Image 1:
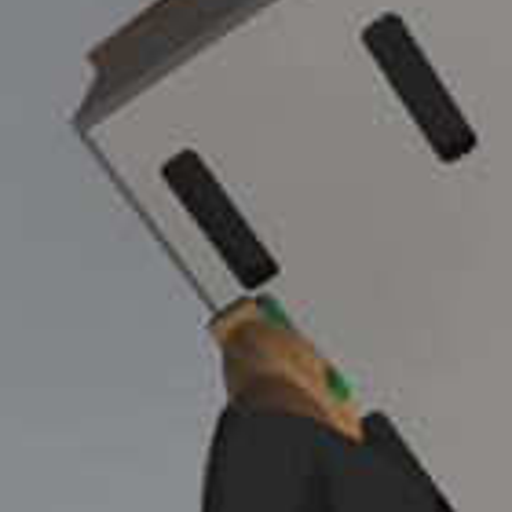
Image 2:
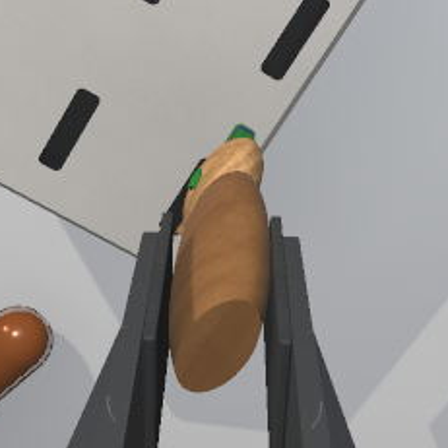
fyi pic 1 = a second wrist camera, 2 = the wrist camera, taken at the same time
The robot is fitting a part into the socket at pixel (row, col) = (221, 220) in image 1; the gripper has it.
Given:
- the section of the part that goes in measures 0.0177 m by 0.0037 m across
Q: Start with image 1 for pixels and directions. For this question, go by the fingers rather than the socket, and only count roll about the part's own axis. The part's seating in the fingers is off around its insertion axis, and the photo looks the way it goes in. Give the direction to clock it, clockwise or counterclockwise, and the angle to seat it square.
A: counterclockwise, 29°
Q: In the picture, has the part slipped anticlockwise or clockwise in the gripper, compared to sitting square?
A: clockwise
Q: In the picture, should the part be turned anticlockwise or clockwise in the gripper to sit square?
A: anticlockwise
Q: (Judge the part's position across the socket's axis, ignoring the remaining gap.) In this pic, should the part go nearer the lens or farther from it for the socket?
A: Nearer
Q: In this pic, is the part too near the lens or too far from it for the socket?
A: Too far
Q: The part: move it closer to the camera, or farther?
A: Closer
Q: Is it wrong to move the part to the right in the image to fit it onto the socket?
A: Yes
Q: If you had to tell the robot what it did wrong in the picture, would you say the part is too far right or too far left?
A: I'd say it's too far right.
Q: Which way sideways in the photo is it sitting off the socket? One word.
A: right
